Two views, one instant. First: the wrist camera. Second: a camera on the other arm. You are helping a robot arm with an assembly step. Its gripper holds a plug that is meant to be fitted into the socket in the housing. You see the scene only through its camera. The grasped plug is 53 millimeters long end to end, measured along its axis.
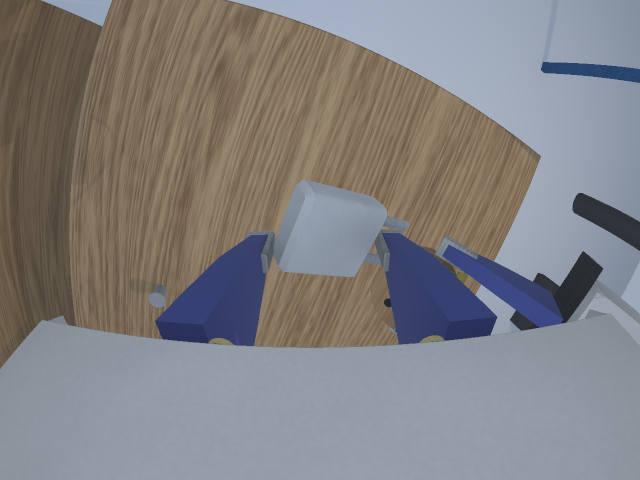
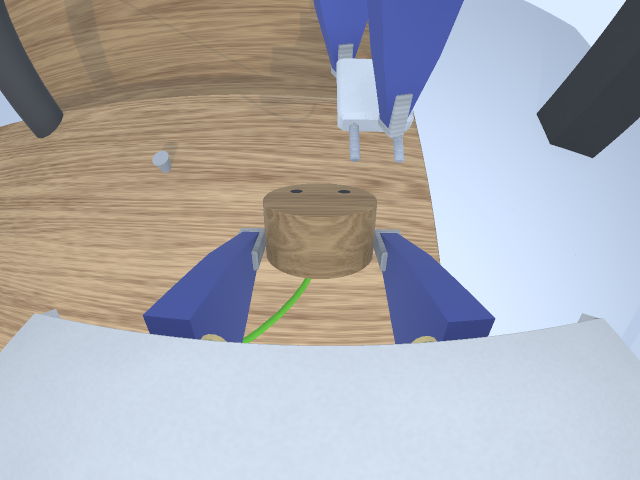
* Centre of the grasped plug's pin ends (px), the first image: (395, 243)
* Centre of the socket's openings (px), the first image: (397, 288)
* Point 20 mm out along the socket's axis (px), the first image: (383, 303)
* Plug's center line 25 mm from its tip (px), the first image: (350, 235)
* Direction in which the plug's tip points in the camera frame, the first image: [0.86, 0.12, 0.49]
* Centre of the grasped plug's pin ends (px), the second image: (377, 160)
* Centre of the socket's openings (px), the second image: (320, 191)
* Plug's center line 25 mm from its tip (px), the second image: (374, 111)
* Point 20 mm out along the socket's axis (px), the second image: (320, 141)
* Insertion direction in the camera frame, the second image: [-0.01, 0.91, 0.42]
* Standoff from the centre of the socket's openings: 11 mm
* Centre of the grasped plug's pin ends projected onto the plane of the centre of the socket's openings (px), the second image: (376, 186)
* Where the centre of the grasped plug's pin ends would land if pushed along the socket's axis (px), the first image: (402, 238)

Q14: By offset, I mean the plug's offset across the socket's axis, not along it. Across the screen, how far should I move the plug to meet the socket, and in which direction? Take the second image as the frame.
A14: 23 mm to the left

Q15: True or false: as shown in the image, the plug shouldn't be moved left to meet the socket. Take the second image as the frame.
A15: False

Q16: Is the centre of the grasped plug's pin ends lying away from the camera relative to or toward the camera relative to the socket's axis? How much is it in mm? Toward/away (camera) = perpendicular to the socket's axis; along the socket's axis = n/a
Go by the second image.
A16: 12 mm away

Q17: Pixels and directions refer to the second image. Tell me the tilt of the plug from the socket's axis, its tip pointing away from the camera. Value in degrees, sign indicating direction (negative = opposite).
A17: -34

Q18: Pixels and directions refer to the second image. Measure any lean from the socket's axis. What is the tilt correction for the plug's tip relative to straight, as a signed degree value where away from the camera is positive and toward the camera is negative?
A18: +34°
